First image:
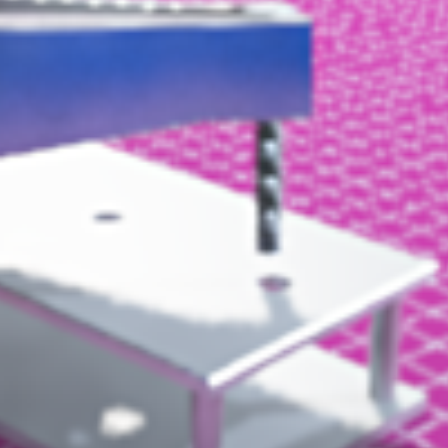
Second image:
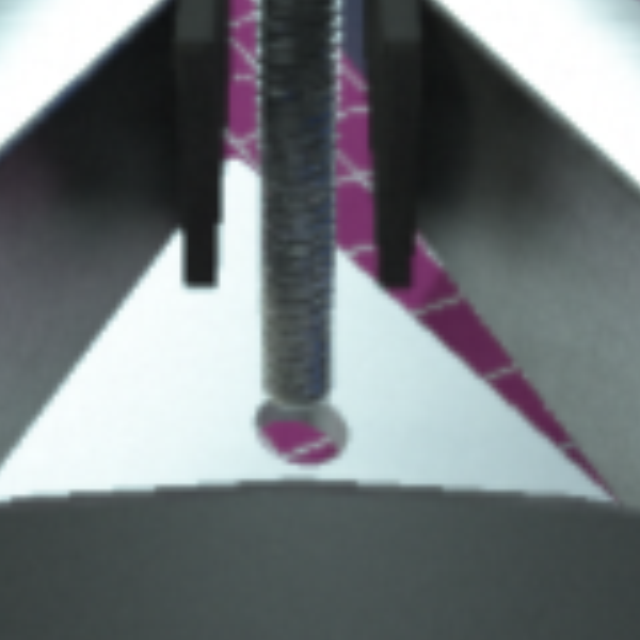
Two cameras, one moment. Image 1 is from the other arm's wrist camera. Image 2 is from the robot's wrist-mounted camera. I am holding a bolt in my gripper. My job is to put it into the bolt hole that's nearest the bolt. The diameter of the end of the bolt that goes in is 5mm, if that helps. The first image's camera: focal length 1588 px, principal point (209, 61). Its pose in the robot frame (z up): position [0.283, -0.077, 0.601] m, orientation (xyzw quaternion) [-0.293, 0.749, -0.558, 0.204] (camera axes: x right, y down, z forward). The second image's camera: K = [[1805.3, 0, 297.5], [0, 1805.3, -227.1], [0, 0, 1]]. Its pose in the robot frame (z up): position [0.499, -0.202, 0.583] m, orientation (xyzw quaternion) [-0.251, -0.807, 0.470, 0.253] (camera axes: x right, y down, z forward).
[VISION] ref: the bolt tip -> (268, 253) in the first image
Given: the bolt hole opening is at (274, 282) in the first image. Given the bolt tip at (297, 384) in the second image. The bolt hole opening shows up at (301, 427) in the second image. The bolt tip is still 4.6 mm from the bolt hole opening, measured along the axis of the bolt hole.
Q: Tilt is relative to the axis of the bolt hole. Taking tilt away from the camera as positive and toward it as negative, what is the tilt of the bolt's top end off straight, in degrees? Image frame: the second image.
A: -2°
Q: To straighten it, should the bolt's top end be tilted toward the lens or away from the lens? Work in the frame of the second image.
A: Away from the lens, 2 degrees.
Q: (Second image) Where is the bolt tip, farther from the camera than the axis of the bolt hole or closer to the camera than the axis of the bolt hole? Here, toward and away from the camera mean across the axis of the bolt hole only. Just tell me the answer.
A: closer
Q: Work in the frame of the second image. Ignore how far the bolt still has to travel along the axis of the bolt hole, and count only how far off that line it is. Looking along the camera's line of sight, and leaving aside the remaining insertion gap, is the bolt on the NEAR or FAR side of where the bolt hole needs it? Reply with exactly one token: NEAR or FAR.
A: NEAR
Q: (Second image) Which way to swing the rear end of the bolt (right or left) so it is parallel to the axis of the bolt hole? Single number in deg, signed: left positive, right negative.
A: -10
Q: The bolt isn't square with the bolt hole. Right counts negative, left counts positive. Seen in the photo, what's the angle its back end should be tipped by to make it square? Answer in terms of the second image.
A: -10°
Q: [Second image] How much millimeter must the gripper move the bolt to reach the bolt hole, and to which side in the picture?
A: 1 mm to the right
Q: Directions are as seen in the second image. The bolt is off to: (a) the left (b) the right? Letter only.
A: a
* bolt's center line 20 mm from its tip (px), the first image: (268, 129)
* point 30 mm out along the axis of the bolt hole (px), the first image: (280, 104)
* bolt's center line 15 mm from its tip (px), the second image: (297, 200)
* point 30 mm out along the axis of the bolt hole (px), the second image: (389, 59)
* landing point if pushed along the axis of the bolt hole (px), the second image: (285, 436)
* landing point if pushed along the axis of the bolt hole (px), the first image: (267, 279)
